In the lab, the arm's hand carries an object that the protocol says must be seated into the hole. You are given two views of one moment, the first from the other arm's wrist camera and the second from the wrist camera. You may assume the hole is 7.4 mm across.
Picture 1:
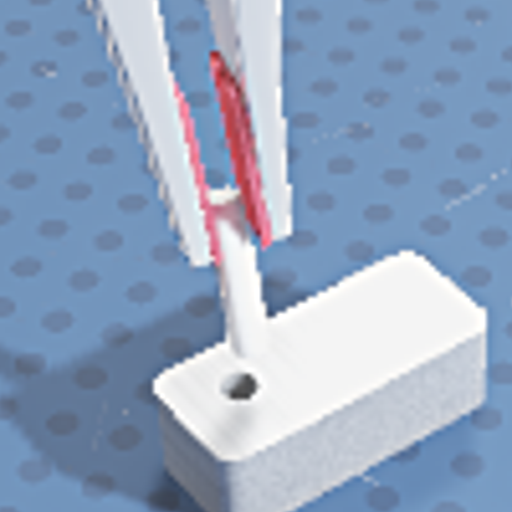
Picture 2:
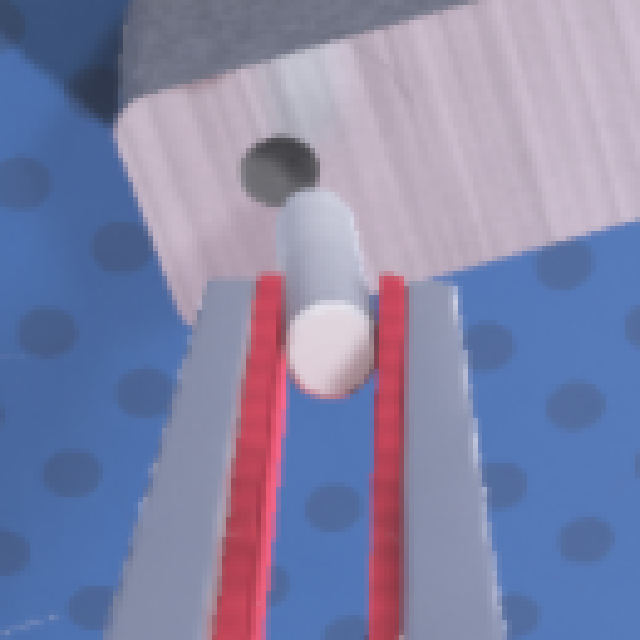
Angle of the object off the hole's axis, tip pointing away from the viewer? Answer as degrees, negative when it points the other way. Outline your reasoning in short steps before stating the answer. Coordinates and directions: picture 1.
If it were straight, the object would be seen about 46° from end-on
It's seen about 64° from end-on
Its rear end leans 64 - 46 = 18° away from the viewer, so its tip points toward the viewer
Answer: -18

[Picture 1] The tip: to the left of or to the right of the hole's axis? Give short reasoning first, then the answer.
Tip at (251, 351), hole at (239, 386)
Gap along the axis ≈ 8.0 mm
Pushed straight in, it lands at (254, 383)
Its miss has a component of 14.7 px to the right
Scale that way ≈ 5.56 px/mm
Offset = 14.7 / 5.56 = 2.6 mm
Answer: Right

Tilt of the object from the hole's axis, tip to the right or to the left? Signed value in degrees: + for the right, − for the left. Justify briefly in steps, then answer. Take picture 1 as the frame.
Tip at (251, 351)
20 mm back along its center line: (232, 248)
If it were straight, that would be at (244, 266)
The difference has a component of 10.6 px to the left
At about 5.87 px/mm, that's 10.6 / 5.87 = 1.8 mm
Its rear end leans asin(1.8 / 20) = 5° that way, so its tip points to the right
Answer: 5
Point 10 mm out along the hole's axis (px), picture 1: (236, 346)
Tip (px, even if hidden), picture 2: (314, 226)
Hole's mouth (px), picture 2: (279, 171)
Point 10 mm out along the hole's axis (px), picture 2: (284, 239)
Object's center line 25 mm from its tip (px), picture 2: (328, 328)
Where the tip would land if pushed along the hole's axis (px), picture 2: (309, 172)
